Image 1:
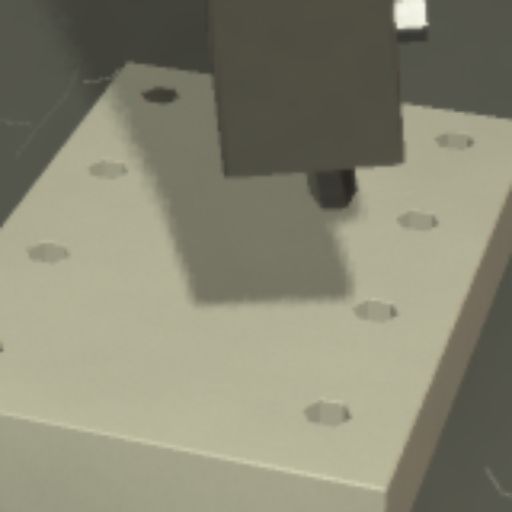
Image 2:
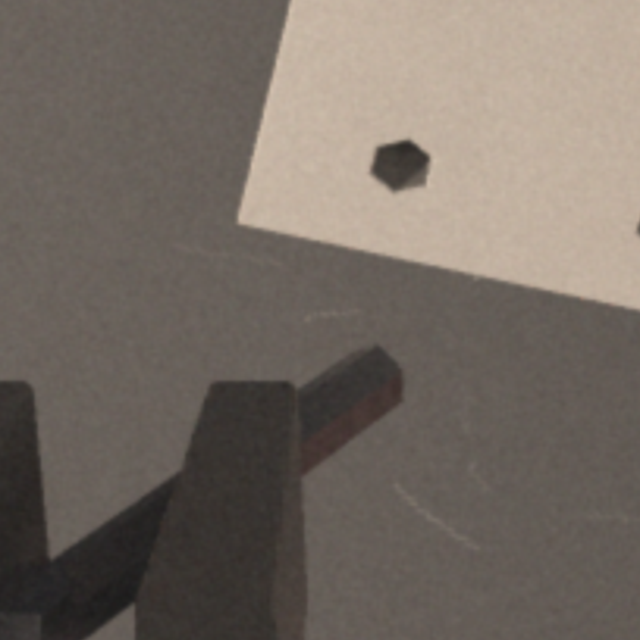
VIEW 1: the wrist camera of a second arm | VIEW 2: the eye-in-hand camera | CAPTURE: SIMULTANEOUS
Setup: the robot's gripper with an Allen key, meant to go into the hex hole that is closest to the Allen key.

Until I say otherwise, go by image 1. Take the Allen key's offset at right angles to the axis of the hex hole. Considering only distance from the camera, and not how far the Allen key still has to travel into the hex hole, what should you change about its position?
Move it closer to the camera
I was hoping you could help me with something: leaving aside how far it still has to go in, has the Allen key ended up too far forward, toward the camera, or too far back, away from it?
back
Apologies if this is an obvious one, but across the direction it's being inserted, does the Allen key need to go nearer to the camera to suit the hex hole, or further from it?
nearer
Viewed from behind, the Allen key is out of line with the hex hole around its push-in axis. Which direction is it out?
Counterclockwise
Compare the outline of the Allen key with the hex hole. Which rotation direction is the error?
Counterclockwise
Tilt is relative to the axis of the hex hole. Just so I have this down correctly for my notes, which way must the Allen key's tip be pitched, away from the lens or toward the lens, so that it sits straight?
Toward
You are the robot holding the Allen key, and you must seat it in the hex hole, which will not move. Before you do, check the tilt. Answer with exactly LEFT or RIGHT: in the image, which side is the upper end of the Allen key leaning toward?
LEFT
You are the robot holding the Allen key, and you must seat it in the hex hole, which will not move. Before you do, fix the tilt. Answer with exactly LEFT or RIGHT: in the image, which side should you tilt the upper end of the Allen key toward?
RIGHT
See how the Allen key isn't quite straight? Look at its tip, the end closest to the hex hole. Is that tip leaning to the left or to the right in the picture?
Right
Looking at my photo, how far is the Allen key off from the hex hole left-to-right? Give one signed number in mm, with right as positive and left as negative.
-1 mm
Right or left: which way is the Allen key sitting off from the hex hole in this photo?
left
